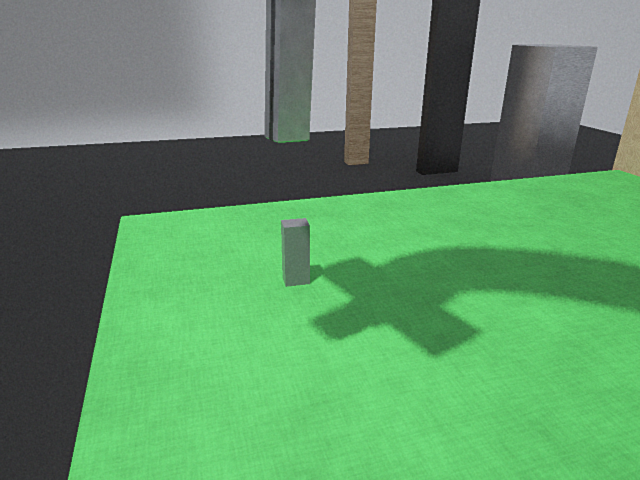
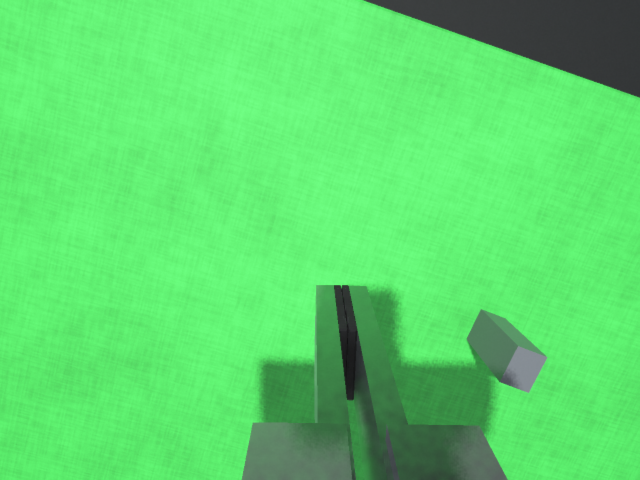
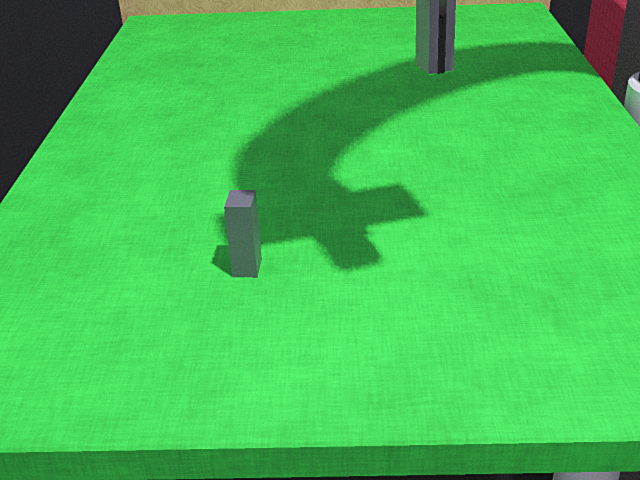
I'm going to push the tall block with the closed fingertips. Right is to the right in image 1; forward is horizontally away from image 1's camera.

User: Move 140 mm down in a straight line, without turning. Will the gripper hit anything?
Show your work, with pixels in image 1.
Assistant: Path of the gripper's tip: [286, 139] to [290, 336]
Height above the table: 172 mm to 33 mm
Nothing is in the way.
Answer: No.
